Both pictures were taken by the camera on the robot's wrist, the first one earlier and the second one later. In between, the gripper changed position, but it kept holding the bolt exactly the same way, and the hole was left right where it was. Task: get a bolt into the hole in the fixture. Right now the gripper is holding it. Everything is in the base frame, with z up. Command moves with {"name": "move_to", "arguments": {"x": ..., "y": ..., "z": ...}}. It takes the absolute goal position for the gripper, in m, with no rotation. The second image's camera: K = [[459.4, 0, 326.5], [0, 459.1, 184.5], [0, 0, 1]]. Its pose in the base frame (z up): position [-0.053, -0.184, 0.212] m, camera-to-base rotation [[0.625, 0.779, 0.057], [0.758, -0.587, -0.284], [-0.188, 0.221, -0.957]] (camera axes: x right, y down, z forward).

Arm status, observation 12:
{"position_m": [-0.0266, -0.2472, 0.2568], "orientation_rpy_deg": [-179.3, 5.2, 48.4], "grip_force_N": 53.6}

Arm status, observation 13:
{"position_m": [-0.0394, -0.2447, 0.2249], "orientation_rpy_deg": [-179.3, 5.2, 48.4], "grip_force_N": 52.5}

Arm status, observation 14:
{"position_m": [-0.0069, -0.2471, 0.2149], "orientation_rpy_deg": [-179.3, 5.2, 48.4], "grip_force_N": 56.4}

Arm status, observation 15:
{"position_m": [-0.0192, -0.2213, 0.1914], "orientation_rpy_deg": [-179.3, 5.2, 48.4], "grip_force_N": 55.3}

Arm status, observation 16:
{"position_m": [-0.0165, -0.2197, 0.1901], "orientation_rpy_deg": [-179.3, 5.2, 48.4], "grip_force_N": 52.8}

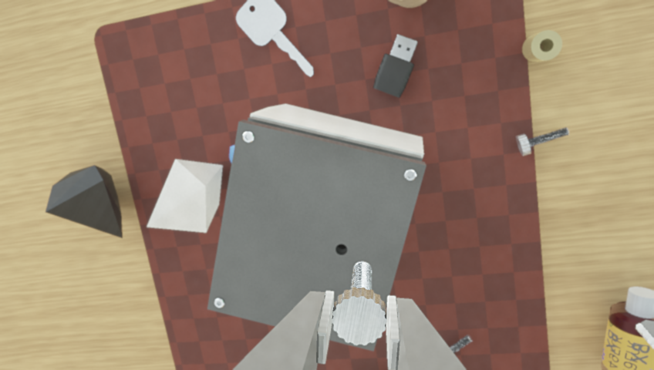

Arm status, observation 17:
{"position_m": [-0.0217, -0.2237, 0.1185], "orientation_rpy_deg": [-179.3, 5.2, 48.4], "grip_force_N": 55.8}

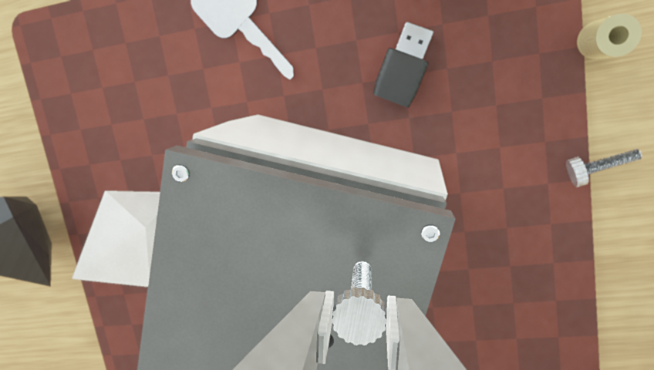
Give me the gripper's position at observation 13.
[-0.0394, -0.2447, 0.2249]

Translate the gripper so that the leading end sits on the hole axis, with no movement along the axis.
{"name": "move_to", "arguments": {"x": -0.0085, "y": -0.2487, "z": 0.1190}}

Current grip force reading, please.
55.8 N
